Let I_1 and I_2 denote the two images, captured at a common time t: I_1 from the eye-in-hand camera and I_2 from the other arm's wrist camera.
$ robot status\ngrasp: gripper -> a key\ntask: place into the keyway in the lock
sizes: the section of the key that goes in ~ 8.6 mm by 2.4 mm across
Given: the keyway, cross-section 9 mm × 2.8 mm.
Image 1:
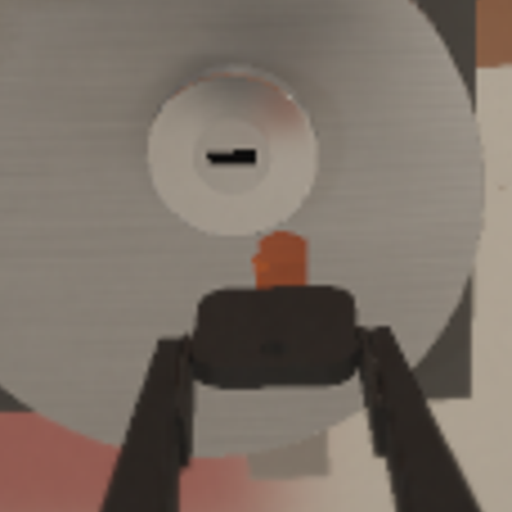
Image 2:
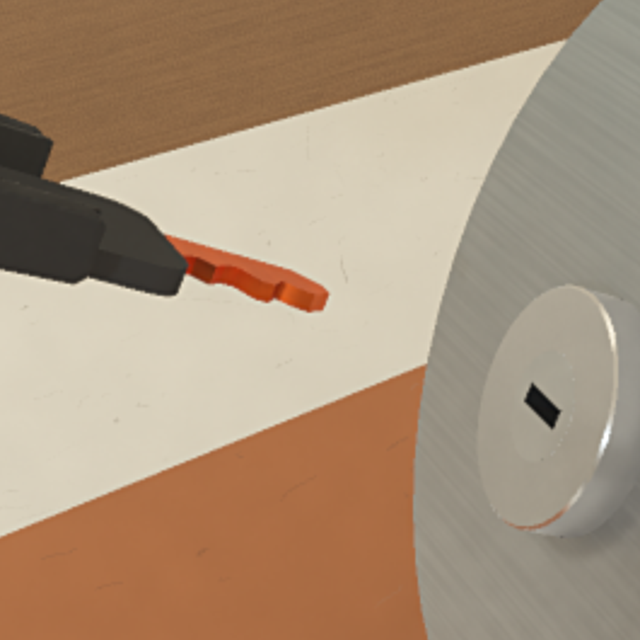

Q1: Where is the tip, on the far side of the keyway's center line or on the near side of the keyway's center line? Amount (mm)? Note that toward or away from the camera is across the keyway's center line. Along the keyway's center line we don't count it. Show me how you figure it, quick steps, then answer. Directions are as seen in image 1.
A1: Image 1: tip at (281, 238), keyway at (231, 157)
Image 2: tip at (322, 298), keyway at (542, 406)
Let g be the gap along the axis, d the offset away from image 1's camera, and s the offset to the right in image 1
s ≈ 9.5 mm
In image 1 it looks 12.0 mm out along the axis: 0.34 g + 0.94 d - 0.06 s = 12.0
In image 2 it looks 28.6 mm out along the axis: 0.85 g - 0.2 d + 0.48 s = 28.6
Solving: g = 29.0 mm, d = 2.9 mm
Answer: 2.9 mm to the far side
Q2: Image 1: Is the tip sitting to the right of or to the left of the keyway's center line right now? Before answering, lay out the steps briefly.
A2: Tip at (281, 238), keyway at (231, 157)
Gap along the axis ≈ 28.9 mm
Pushed straight in, it lands at (281, 176)
Its miss has a component of 50.9 px right
Scale that way ≈ 5.36 px/mm
Offset = 50.9 / 5.36 = 9.5 mm
Answer: right
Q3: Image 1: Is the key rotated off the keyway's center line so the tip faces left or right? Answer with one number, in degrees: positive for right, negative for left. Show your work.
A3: Tip at (281, 238)
30 mm back along its center line: (276, 329)
If it were straight, that would be at (282, 324)
The difference has a component of 5.8 px left
At about 7.15 px/mm, that's 5.8 / 7.15 = 0.8 mm
Its back end leans asin(0.8 / 30) = 2° that way, so its tip points right
Answer: 2
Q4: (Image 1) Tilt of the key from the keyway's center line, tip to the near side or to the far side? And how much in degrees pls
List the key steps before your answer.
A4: If it were straight, the key would be seen about 24° from end-on
It's seen about 25° from end-on
Its back end leans 25 - 24 = 1° to the far side, so its tip points to the near side
Answer: 1° to the near side
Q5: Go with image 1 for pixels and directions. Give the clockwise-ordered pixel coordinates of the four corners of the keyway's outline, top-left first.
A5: (207, 151), (255, 149), (256, 164), (208, 165)
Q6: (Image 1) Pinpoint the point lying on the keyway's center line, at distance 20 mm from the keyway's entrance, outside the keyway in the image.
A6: (227, 197)
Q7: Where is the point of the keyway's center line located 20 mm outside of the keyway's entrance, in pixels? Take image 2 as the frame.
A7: (403, 372)
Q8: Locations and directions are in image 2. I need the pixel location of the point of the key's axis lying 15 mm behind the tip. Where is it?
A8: (206, 265)
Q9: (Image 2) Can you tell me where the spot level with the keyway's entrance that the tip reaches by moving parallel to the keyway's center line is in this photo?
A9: (524, 350)
